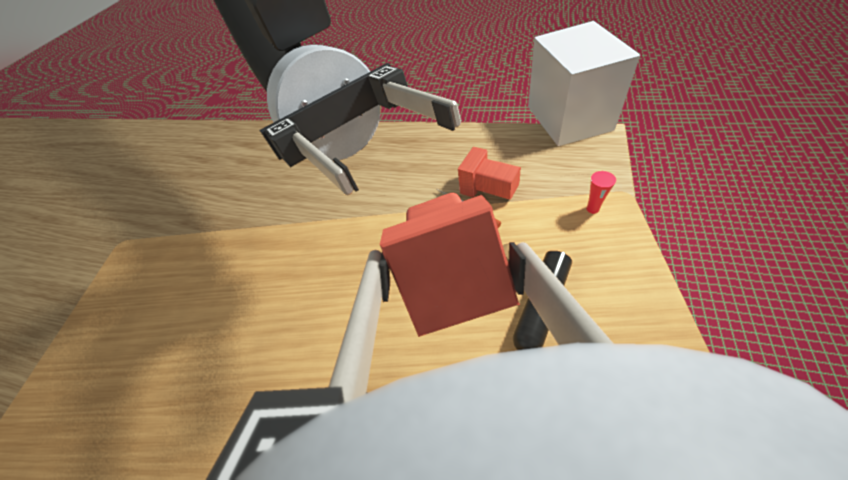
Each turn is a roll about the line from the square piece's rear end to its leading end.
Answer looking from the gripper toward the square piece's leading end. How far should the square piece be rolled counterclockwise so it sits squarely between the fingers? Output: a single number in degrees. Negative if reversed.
-17

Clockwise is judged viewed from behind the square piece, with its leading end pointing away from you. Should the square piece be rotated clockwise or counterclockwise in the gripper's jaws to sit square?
Clockwise

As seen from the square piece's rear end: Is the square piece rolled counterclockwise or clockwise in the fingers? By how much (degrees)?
17° counterclockwise

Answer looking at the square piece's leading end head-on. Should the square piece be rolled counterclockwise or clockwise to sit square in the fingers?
Counterclockwise
